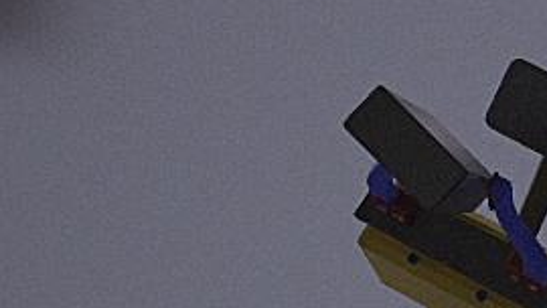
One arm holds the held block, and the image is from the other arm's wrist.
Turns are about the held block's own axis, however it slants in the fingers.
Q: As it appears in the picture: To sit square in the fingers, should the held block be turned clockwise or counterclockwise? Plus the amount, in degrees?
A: counterclockwise, 18°

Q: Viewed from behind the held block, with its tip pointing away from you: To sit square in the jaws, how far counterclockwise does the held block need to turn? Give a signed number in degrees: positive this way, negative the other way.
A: -18

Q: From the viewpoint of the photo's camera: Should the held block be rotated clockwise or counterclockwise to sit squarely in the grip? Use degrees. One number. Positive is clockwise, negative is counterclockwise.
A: -18
